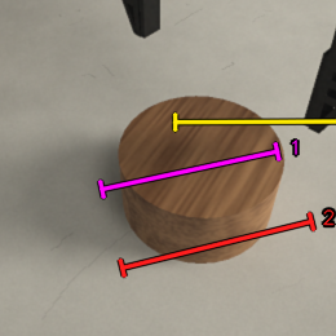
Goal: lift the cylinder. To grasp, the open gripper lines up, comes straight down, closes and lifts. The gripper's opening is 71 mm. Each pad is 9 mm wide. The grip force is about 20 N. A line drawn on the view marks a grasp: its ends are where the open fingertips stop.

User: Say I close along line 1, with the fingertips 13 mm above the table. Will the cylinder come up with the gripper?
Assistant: Yes
